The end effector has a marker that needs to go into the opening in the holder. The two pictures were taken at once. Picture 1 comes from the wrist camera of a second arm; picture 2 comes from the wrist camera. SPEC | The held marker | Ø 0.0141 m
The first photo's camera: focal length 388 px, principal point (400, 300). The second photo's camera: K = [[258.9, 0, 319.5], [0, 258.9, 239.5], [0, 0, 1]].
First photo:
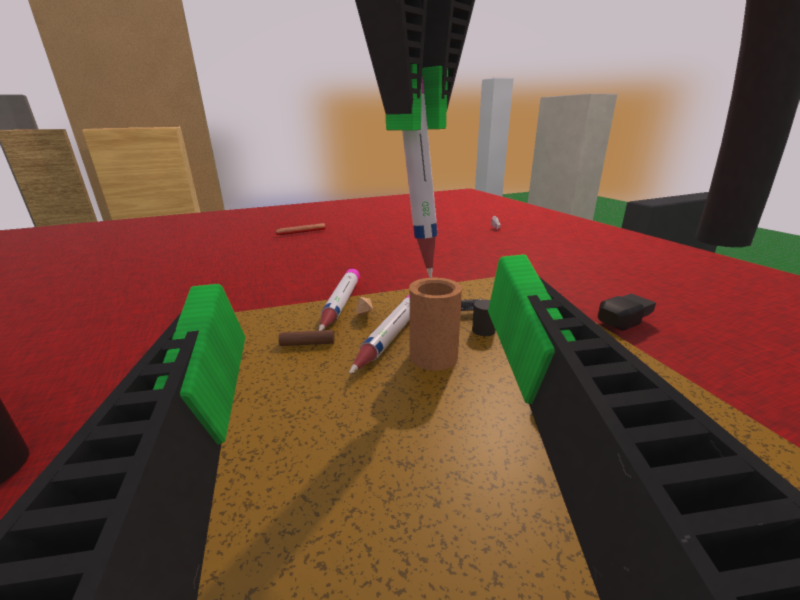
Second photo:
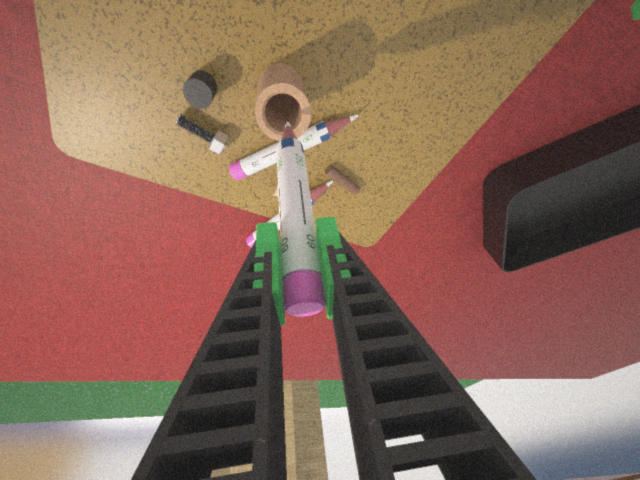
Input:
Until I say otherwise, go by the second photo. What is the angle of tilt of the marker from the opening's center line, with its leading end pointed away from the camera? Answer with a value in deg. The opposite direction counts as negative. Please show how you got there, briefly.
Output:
If it were straight, the marker would be seen about 20° from end-on
It's seen about 30° from end-on
Its rear end leans 30 - 20 = 10° farther from the camera, so its leading end points closer to the camera
=> -10
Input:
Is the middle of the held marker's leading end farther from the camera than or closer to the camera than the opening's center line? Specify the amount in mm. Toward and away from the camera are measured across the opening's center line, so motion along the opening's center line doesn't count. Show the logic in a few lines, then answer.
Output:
The second photo: leading end at (287, 122), opening at (283, 114)
The first photo: leading end at (430, 277), opening at (435, 287)
Let g be the gap along the axis, d the offset away from the second photo's camera, and s the offset to the right in the second photo
s ≈ 1.9 mm
In the second photo it looks 4.5 mm out along the axis: 0.32 g + 0.95 d - 0.02 s = 4.5
In the first photo it looks 5.9 mm out along the axis: 0.92 g + 0.24 d - 0.31 s = 5.9
Solving: g = 6.4 mm, d = 2.6 mm
=> farther, 2.6 mm
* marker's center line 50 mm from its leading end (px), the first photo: (421, 195)
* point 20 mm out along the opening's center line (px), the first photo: (436, 256)
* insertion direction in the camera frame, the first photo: [0.02, 0.91, 0.42]
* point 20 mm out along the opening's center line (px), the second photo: (284, 127)
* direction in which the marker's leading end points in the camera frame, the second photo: [-0.12, -0.80, 0.58]
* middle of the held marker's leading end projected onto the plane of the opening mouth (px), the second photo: (287, 118)
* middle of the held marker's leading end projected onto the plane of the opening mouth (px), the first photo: (430, 287)
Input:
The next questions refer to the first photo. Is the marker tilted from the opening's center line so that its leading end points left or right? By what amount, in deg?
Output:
right, 7°
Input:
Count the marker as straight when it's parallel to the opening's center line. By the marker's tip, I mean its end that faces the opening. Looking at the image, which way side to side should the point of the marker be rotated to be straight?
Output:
Left
